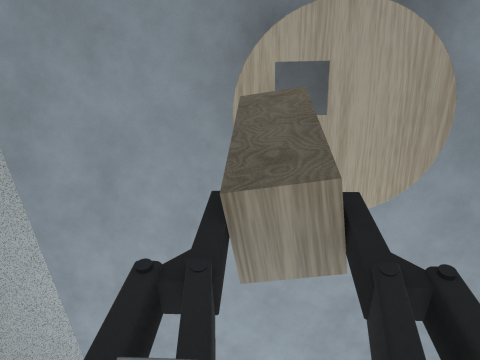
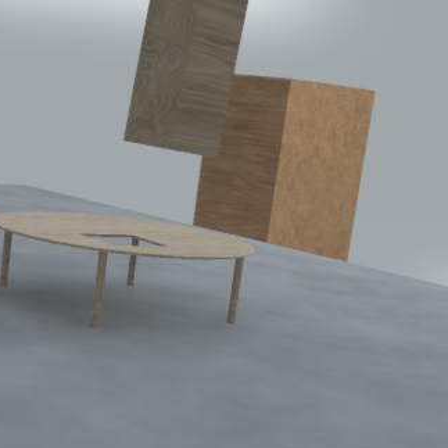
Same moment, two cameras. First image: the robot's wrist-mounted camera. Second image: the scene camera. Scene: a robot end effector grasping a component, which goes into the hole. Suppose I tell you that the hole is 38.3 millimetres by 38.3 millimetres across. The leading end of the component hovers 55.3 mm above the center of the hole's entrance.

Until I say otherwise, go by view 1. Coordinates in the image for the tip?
[276, 122]
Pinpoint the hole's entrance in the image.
[301, 89]
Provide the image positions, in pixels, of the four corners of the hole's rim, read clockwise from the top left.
[274, 61], [330, 60], [326, 114], [274, 115]
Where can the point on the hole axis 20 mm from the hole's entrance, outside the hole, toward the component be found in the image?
[304, 93]
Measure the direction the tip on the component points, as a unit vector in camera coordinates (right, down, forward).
[0.05, -0.47, 0.88]
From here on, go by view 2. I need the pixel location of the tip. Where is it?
[169, 149]
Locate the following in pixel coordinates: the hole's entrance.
[123, 239]
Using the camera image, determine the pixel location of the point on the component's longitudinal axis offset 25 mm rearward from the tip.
[178, 104]
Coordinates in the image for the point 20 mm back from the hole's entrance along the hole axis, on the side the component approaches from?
[127, 205]
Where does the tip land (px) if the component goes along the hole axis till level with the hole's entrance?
[157, 246]
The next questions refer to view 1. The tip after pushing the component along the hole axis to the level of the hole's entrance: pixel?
[274, 103]
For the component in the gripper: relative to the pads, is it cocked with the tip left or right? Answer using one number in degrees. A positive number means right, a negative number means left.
0
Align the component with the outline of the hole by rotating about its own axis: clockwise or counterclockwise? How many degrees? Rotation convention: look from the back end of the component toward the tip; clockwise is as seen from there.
8° clockwise
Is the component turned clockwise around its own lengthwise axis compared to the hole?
no
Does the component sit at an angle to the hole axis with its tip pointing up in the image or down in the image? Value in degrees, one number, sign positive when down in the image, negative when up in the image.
-5
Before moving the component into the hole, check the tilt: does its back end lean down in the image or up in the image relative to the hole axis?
down
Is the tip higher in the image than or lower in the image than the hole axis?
lower
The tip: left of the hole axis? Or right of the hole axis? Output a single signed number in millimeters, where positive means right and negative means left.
-19.0
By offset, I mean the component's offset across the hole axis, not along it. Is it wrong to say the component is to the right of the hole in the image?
Yes
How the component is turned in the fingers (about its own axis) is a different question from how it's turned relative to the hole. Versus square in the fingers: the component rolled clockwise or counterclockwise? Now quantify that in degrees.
9° counterclockwise
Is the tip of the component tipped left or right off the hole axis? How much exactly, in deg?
0°
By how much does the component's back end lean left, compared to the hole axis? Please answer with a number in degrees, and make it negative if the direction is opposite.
0
